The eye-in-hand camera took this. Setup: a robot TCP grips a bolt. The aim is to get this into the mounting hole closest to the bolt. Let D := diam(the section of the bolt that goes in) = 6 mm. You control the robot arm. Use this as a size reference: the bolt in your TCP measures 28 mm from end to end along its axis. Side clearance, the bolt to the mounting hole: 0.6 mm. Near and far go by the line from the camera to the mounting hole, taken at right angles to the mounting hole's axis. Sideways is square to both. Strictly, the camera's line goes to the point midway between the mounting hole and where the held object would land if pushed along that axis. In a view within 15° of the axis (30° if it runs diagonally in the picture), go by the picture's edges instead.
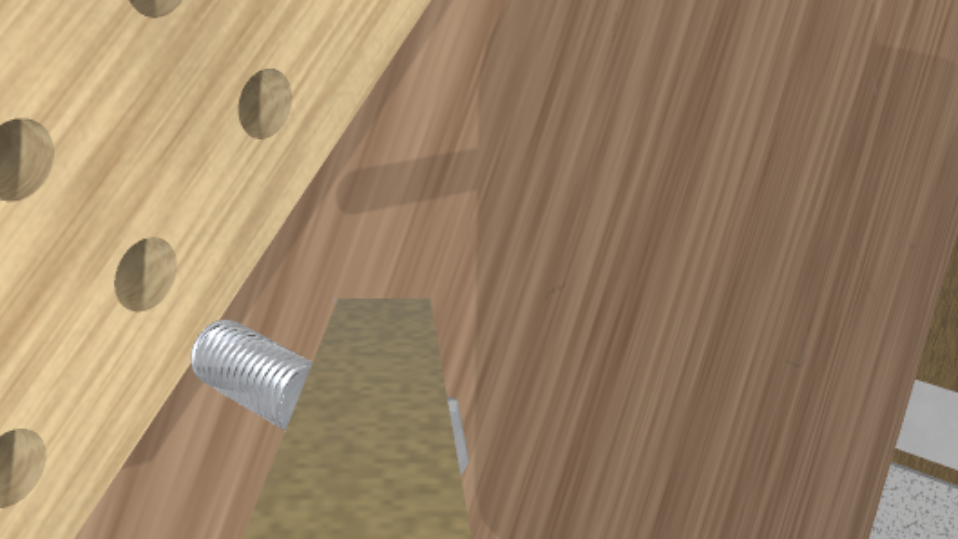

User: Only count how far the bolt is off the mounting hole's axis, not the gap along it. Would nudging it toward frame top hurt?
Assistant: No
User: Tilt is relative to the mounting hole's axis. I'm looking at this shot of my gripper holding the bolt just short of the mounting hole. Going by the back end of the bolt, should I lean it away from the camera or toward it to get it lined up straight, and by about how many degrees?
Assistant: Away from the camera, 9°
